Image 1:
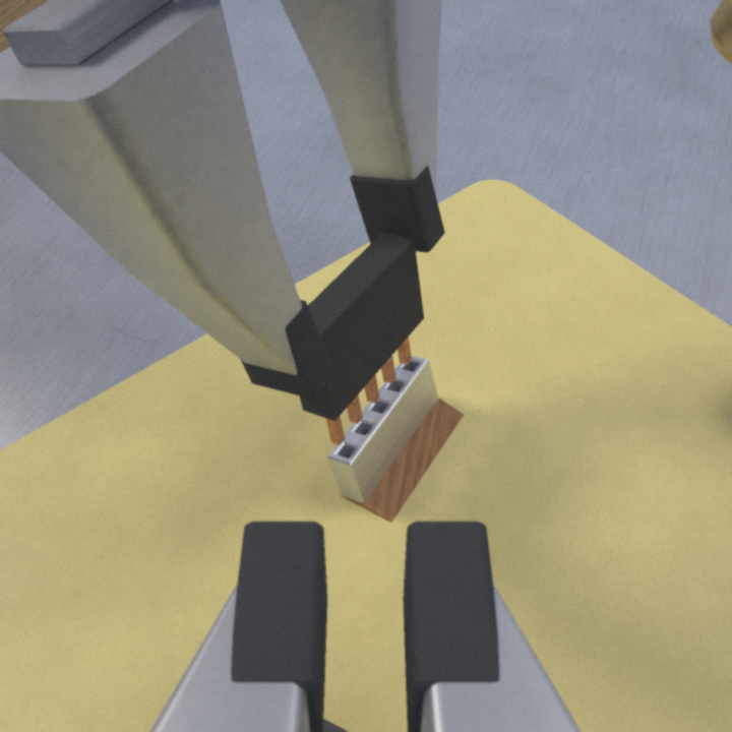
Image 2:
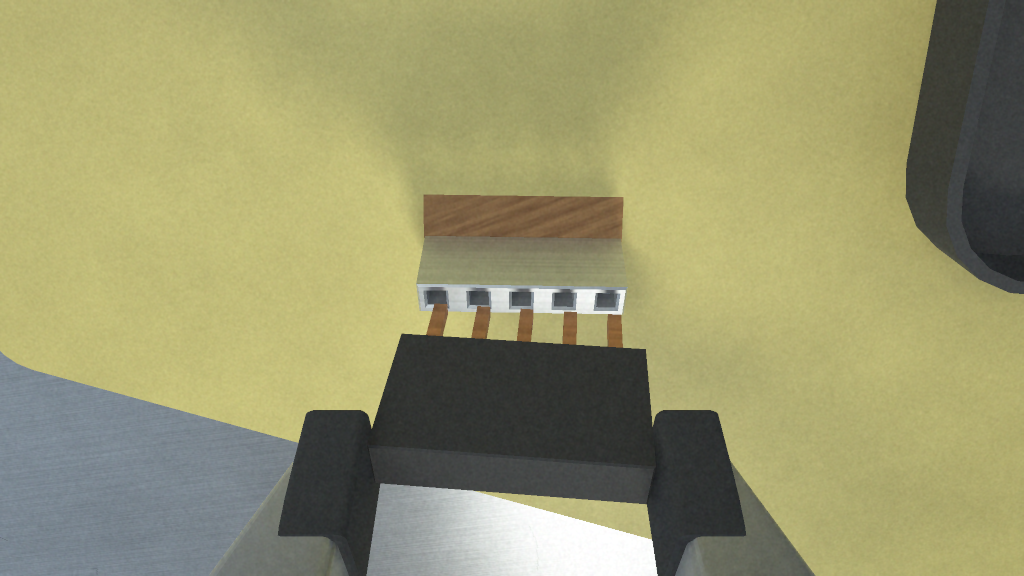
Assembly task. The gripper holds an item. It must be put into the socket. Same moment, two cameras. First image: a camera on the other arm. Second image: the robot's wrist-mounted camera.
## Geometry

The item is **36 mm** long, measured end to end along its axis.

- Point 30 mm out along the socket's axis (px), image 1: (350, 313)
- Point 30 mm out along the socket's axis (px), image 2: (518, 434)
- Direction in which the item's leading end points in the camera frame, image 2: [0.09, -0.63, 0.77]
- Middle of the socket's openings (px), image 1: (379, 405)

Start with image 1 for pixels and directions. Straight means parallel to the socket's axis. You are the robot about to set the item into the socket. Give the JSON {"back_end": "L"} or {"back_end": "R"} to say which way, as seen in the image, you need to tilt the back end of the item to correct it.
{"back_end": "L"}
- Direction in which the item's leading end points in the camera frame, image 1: [0.14, 0.76, 0.63]
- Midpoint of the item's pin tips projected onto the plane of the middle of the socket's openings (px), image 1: (376, 408)
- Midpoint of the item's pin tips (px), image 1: (373, 399)
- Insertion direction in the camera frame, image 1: [0.23, 0.74, 0.63]

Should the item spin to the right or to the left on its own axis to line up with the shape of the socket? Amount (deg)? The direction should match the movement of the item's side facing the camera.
0°
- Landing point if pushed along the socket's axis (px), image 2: (527, 302)

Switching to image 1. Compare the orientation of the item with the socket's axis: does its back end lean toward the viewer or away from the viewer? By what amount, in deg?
0°
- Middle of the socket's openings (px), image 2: (521, 300)
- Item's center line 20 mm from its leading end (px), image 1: (361, 336)
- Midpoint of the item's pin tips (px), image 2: (526, 313)
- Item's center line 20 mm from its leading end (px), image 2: (518, 394)
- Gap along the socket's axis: 3.1 mm
